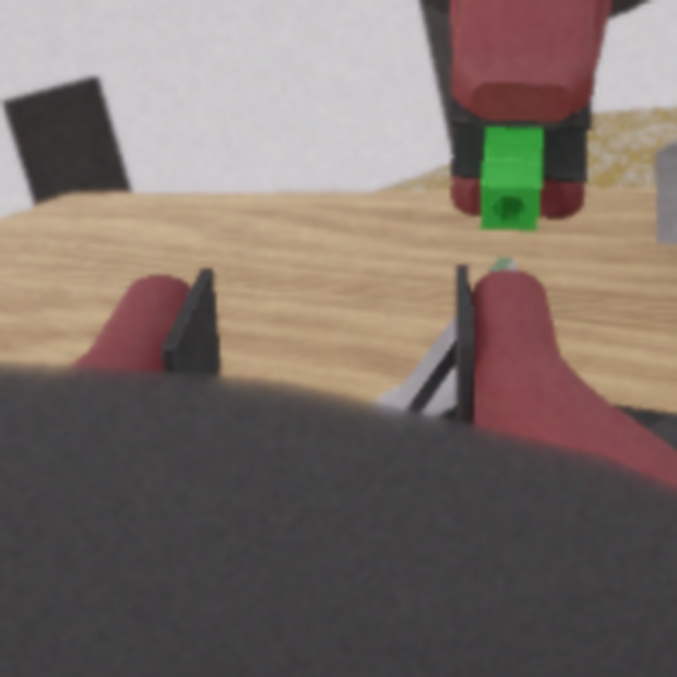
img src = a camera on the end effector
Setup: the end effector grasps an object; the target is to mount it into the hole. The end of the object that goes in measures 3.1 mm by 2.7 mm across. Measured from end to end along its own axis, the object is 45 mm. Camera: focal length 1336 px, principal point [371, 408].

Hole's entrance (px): [509, 209]
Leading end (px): [505, 268]
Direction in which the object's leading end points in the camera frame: [0.33, -0.43, 0.84]
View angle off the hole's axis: 36°
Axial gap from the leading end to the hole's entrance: 9 mm
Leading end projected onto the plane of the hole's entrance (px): [509, 219]

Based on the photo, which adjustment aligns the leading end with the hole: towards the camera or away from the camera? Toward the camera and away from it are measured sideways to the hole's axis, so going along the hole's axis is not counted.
Towards

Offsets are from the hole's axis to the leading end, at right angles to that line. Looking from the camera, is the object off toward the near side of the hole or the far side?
Far side

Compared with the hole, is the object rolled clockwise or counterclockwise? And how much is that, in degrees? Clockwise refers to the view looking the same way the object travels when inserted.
Hard to tell from this view: somewhere between 28° clockwise and 7° counterclockwise. A closer look or another angle would help.

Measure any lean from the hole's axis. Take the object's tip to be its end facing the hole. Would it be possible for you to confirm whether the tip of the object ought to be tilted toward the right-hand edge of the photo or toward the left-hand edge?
It ought to be tilted toward the left-hand edge.

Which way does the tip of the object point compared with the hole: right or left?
Right

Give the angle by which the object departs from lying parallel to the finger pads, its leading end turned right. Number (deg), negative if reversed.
17

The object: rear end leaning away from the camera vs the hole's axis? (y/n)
No

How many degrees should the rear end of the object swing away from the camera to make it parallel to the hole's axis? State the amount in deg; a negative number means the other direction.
18
